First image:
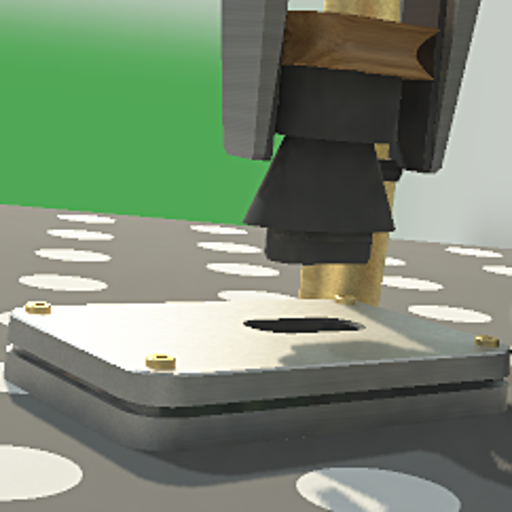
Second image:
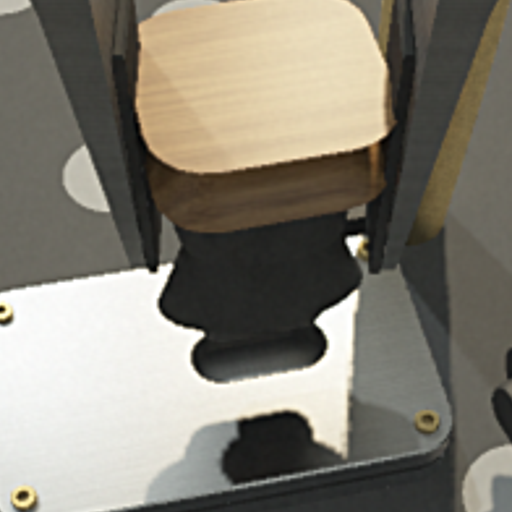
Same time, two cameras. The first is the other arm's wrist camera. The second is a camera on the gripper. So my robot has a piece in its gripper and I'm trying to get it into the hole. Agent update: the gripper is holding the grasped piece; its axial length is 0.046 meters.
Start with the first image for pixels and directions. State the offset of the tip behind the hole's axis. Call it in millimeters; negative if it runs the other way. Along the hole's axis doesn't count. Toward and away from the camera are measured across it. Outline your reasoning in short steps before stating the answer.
The first image: tip at (318, 260), hole at (305, 325)
The second image: tip at (260, 314), hole at (259, 349)
Let g be the gap along the axis, d the offset away from the first image's camera, and s the offset to the right in the first image
s ≈ 1.1 mm
In the first image it looks 12.0 mm out along the axis: 0.98 g + 0.18 d = 12.0
In the second image it looks 6.0 mm out along the axis: 0.6 g + 0.7 d - 0.38 s = 6.0
Solving: g = 12.5 mm, d = -1.6 mm
Answer: -1.6

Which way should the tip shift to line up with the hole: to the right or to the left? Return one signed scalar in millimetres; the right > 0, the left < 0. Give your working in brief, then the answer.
Tip at (318, 260), hole at (305, 325)
Gap along the axis ≈ 12.5 mm
Pushed straight in, it lands at (311, 327)
Its miss has a component of 5.9 px to the right
Scale that way ≈ 5.3 px/mm
Offset = 5.9 / 5.3 = 1.1 mm
Answer: -1.1

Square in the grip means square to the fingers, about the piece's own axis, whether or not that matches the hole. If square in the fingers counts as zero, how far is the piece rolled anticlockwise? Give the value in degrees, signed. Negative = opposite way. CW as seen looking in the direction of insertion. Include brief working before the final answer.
Across its tip, its midline runs from (272, 261) to (360, 260)
Square in the fingers, that would run from (265, 258) to (368, 262)
So it's rolled about 13° anticlockwise
Answer: 13

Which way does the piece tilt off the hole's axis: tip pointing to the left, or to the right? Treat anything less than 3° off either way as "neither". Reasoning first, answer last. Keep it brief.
Tip at (318, 260)
30 mm back along its center line: (334, 103)
If it were straight, that would be at (334, 102)
The difference has a component of 0.1 px to the right
At about 5.29 px/mm, that's 0.1 / 5.29 = 0.0 mm
Its top leans asin(0.0 / 30) = 0° that way
Answer: neither
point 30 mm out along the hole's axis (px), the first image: (321, 167)
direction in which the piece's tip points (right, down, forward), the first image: [-0.10, 0.99, -0.03]
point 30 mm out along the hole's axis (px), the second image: (258, 231)
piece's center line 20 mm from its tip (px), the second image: (260, 228)
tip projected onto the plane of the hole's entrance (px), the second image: (260, 358)

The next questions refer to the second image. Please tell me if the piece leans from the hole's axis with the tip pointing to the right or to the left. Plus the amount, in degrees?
0°
